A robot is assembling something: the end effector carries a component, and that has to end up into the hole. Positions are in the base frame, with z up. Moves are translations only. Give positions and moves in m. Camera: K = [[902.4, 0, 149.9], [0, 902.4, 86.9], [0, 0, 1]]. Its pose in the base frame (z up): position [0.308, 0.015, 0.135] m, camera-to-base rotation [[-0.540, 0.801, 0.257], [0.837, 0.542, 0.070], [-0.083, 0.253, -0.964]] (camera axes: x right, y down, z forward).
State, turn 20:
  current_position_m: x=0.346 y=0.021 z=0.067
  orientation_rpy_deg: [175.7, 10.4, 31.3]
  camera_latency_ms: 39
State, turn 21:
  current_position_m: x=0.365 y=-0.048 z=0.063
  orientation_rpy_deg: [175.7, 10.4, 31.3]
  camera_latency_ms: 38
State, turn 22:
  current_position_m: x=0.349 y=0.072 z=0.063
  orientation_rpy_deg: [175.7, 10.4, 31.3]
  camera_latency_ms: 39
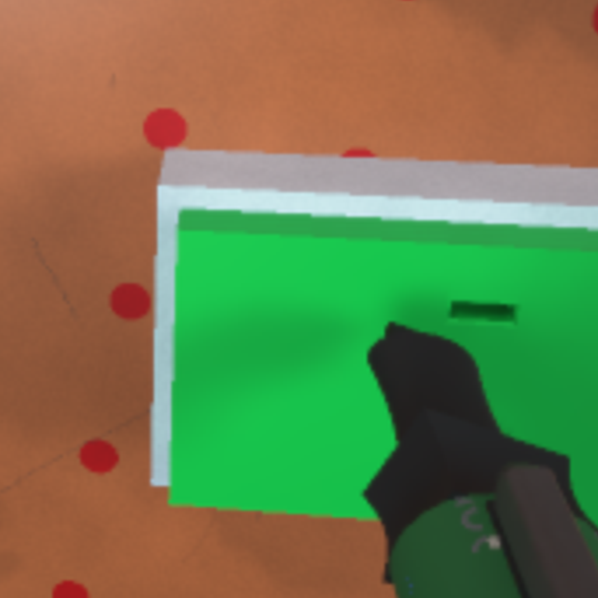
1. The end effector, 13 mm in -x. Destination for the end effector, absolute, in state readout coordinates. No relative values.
x=0.336 y=0.072 z=0.063
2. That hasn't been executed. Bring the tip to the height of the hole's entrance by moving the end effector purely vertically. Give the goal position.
x=0.349 y=0.072 z=0.057
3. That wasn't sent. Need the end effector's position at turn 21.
x=0.365 y=-0.048 z=0.063
